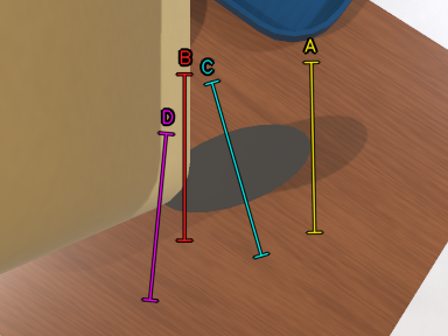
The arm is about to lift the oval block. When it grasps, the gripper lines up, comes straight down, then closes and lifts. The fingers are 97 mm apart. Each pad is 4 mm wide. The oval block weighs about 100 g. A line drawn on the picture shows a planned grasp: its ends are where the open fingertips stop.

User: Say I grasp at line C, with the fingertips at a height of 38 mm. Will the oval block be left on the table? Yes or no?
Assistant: No
